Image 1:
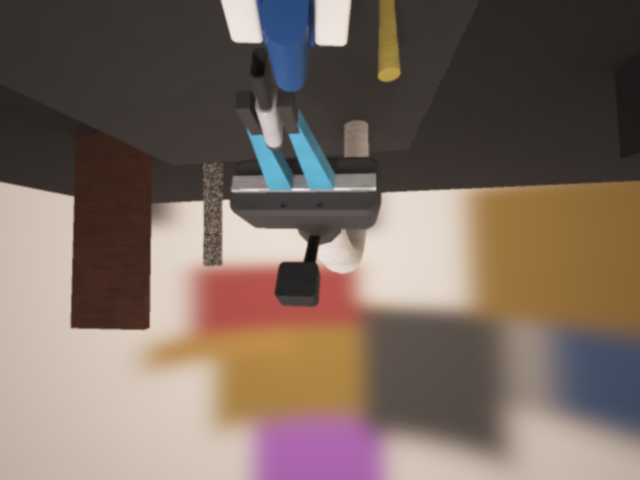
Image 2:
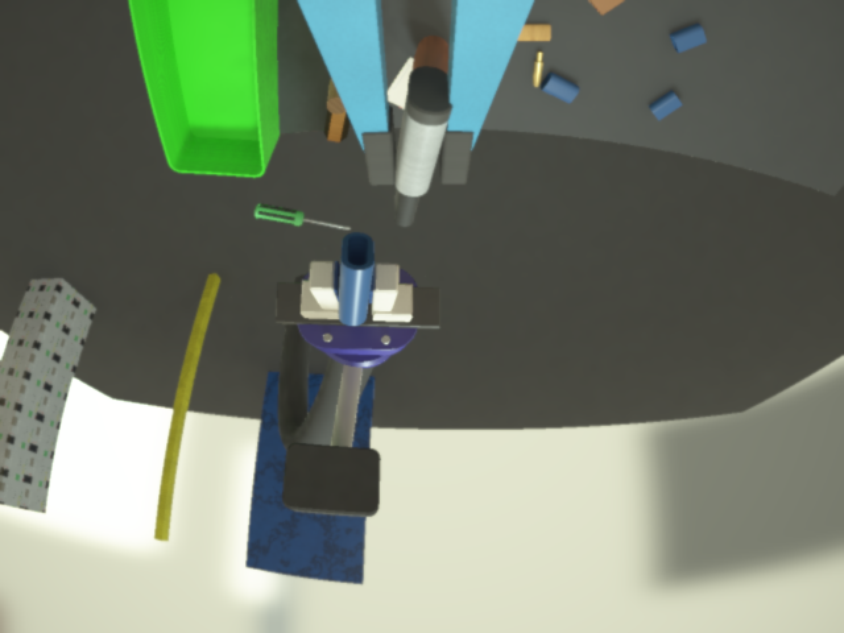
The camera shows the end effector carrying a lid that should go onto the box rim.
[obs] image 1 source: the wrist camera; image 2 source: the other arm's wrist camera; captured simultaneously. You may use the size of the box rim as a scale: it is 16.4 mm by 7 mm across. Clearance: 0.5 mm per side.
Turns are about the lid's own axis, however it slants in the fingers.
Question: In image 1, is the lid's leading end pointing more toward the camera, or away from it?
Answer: Away
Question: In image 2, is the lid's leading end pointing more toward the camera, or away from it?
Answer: Toward
